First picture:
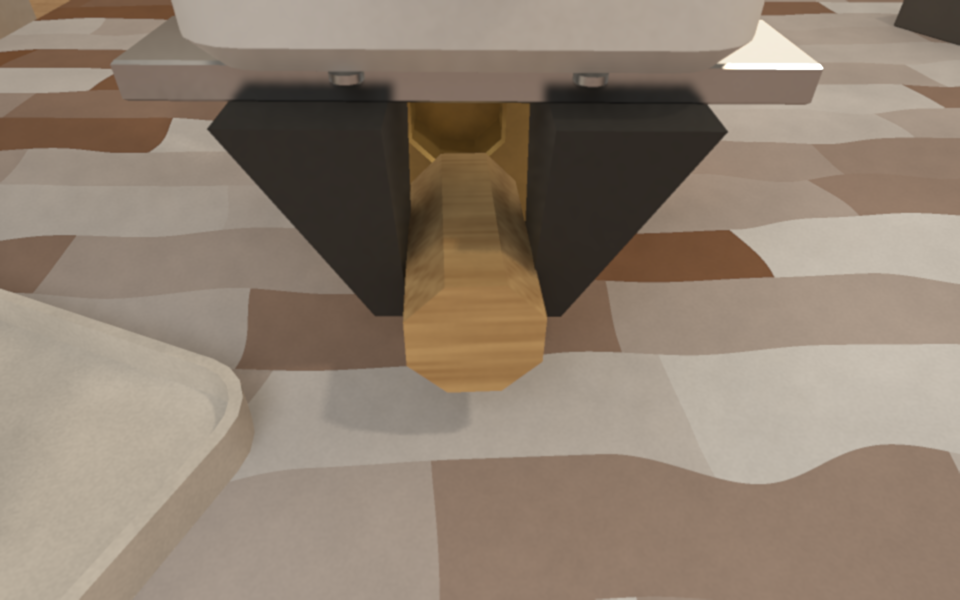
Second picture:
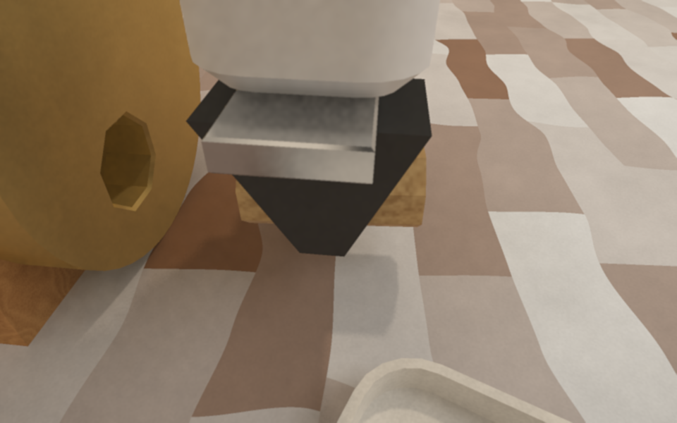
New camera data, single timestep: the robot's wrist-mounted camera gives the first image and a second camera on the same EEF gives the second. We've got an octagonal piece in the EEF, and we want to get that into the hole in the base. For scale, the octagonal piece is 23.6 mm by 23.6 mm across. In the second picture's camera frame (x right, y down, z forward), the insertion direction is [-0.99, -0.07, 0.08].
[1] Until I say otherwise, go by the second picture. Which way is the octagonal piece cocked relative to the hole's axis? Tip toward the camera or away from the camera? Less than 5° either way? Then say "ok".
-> ok
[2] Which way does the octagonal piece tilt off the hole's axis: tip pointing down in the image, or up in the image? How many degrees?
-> 3° down
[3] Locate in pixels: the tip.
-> (247, 180)
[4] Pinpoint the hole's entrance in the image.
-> (131, 162)
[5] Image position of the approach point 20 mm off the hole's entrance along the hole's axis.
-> (199, 167)
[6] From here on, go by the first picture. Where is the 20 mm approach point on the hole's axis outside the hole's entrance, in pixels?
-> (455, 156)
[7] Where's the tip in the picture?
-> (463, 201)
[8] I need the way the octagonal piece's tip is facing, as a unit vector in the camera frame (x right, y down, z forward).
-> [-0.05, -0.61, 0.79]
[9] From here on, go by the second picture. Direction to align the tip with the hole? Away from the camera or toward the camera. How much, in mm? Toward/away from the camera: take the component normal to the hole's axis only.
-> 5 mm toward
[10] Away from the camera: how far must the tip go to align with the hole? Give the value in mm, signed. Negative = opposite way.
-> -5
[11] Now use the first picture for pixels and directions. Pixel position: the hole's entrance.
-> (456, 122)
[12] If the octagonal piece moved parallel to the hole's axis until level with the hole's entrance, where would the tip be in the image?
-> (464, 140)
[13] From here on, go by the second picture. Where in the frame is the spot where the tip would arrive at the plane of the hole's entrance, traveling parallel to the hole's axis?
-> (139, 173)
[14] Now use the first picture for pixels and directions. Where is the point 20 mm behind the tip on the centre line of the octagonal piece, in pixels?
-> (467, 248)
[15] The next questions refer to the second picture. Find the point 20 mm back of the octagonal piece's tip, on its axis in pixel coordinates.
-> (317, 182)
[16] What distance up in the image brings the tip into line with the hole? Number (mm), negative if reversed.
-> 3
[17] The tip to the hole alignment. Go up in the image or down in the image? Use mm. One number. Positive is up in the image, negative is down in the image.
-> 3
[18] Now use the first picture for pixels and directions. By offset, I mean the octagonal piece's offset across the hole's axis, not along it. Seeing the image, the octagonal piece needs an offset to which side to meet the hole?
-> The left
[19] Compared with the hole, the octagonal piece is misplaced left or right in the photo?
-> Right
